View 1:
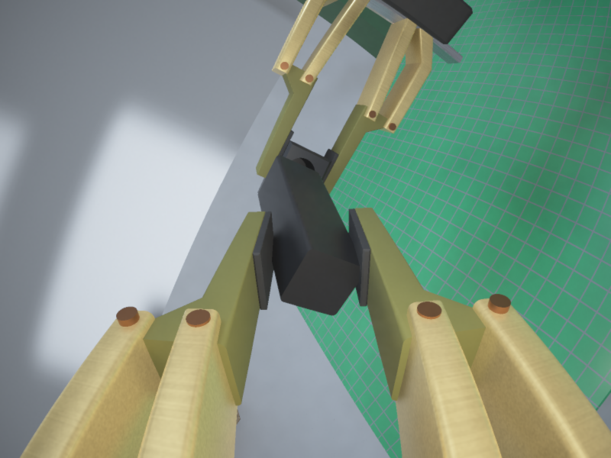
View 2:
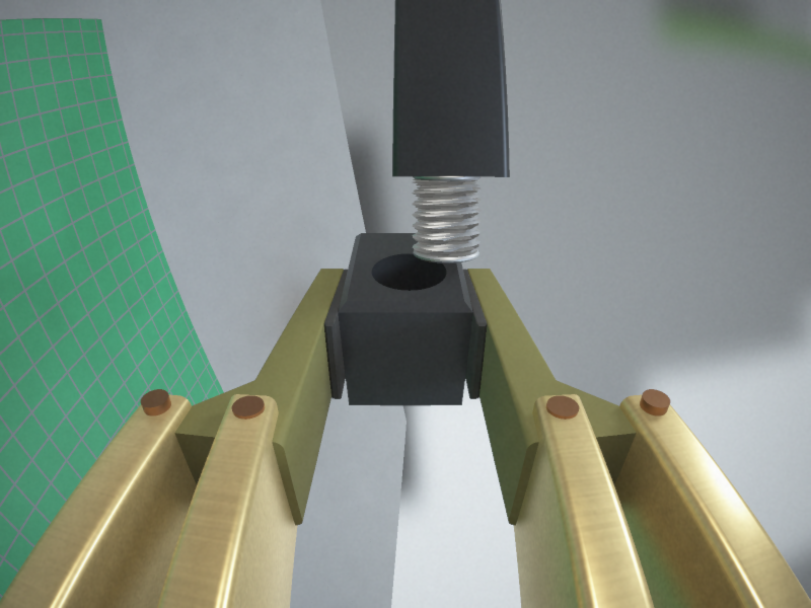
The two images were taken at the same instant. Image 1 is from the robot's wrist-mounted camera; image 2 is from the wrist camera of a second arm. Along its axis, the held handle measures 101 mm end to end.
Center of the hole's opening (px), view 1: x=300, y=172
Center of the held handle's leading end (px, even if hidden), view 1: x=284, y=173
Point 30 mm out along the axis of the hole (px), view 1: x=315, y=178
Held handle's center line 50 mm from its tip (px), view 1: x=297, y=210
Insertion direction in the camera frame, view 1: [-0.25, -0.26, 0.93]
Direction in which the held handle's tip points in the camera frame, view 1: [-0.16, -0.46, 0.87]
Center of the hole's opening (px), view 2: x=409, y=270
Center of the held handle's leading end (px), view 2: x=446, y=255
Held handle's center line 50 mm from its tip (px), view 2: x=444, y=39
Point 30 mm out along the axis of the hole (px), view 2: x=409, y=139
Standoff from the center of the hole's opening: 0.0020 m
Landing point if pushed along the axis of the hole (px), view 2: x=445, y=262
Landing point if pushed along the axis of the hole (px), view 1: x=283, y=172

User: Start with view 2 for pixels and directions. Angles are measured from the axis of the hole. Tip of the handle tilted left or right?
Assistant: Right

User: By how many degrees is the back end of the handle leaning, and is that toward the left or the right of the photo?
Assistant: 2°, toward the left.

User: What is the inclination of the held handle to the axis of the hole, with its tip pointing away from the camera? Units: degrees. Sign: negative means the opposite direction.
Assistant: -13

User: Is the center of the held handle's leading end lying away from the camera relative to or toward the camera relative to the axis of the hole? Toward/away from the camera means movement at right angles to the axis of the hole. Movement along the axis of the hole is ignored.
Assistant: Away

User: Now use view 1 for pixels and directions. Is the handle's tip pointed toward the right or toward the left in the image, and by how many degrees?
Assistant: Toward the right, 5°

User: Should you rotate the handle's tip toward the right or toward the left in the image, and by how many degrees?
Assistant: Toward the left, 5°
